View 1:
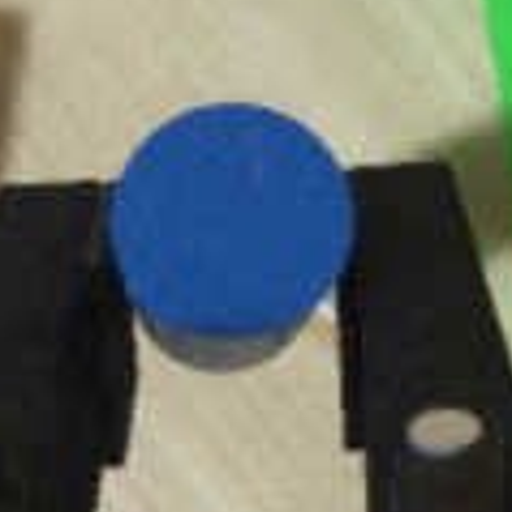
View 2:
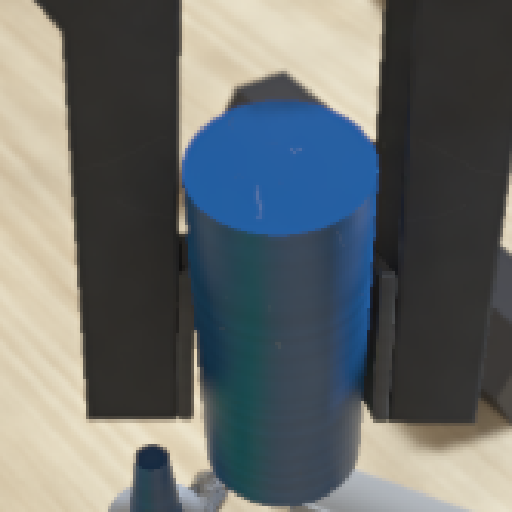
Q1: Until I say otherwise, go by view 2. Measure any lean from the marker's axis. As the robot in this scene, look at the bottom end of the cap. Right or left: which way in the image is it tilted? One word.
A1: right

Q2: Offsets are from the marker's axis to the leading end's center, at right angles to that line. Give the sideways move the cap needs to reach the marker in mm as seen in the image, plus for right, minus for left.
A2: -15.0 mm

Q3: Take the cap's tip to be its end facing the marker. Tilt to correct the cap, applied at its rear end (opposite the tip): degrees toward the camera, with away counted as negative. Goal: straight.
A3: -7°

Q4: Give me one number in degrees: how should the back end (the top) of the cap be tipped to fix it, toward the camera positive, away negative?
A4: -7°
